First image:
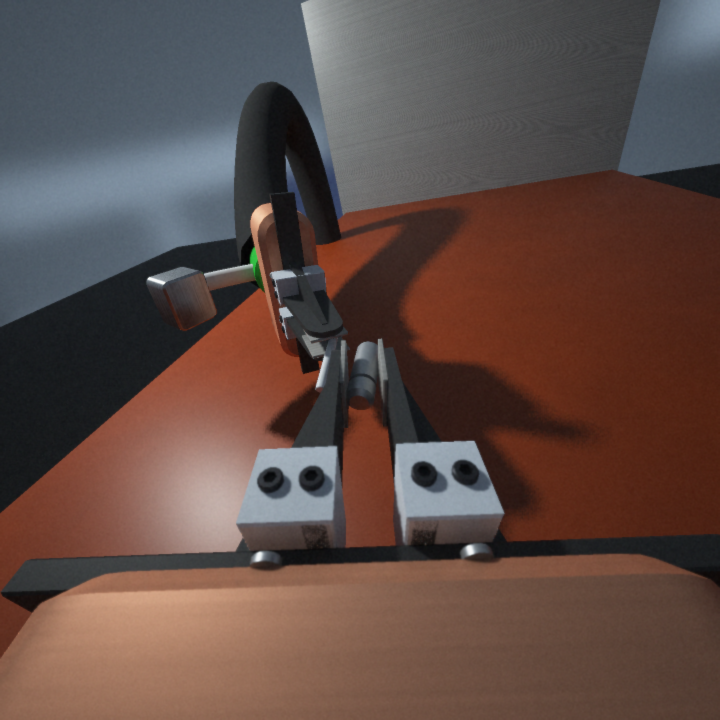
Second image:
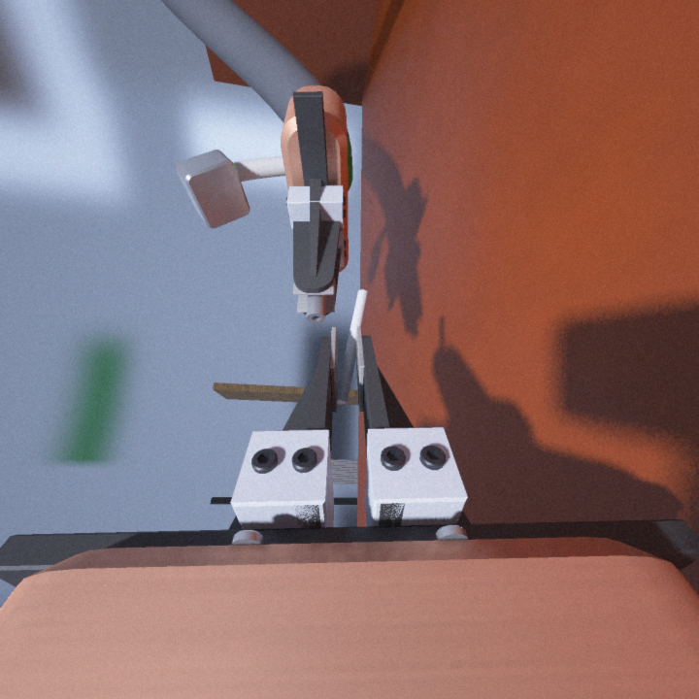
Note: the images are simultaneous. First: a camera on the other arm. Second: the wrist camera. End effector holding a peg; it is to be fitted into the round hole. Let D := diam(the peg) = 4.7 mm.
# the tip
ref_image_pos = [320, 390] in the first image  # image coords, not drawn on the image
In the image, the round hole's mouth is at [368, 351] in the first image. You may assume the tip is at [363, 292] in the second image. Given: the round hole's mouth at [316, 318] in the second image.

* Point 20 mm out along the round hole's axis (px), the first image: [373, 328]
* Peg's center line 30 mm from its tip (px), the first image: [331, 346]
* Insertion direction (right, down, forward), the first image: [-0.13, 0.57, -0.81]
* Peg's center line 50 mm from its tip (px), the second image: [341, 401]
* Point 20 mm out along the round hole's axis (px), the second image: [315, 354]
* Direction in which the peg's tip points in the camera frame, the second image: [0.18, -0.89, 0.42]
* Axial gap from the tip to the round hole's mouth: 1.3 mm
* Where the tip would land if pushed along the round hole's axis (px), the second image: [363, 290]
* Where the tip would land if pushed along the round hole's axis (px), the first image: [319, 391]

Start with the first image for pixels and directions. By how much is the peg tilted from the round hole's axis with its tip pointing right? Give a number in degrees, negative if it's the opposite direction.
4

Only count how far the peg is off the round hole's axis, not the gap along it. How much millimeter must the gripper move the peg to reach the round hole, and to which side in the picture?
15.9 mm to the right

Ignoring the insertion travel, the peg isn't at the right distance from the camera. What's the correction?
Bring it closer to the camera.

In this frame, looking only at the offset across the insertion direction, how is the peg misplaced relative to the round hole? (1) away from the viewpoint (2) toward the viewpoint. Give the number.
1

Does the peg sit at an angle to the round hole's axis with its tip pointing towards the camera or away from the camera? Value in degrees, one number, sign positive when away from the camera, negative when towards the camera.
11

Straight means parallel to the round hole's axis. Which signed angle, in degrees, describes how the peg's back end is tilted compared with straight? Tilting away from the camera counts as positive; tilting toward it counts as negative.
-11°
